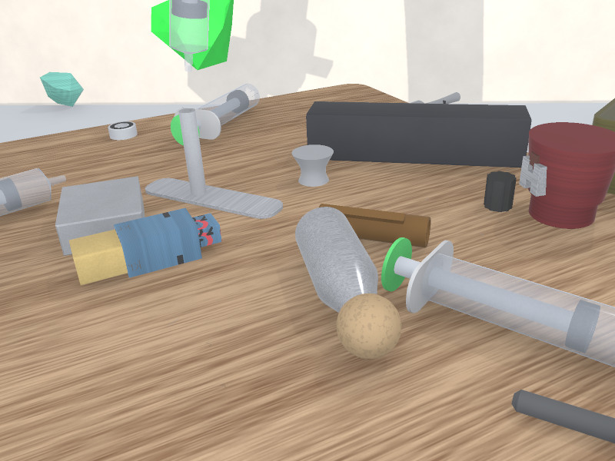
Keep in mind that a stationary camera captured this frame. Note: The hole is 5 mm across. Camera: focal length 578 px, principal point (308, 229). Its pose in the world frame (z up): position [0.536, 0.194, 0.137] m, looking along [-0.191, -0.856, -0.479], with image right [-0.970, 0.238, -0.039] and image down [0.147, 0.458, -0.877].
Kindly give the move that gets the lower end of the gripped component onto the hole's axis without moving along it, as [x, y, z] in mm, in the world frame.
[3.6, 1.2, 0.0]
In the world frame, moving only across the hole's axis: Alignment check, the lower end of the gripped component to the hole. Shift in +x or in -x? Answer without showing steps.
+x
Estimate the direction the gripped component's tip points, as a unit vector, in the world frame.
[0.15, -0.07, -0.99]
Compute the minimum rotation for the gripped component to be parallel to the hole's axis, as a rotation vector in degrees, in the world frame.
[4, 9, 0]
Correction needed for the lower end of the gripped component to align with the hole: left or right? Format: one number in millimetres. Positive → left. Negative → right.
+3.5
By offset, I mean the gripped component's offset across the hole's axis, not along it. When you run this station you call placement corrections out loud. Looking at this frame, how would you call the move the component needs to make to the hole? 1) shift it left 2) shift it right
1
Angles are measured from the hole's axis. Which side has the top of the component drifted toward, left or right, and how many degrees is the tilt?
Right, 8.7°
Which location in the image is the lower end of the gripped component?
(188, 70)
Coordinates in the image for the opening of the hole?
(186, 110)
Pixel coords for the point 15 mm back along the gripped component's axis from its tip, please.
(188, 40)
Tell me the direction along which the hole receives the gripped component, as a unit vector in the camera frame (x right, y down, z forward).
[0.04, 0.88, 0.48]
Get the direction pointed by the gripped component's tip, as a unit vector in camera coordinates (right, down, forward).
[-0.13, 0.85, 0.51]
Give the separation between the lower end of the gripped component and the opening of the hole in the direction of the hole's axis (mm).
20.2
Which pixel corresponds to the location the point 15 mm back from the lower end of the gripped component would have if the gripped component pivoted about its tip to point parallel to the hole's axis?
(184, 40)
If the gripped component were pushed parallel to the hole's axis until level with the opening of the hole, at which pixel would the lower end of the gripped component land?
(193, 109)
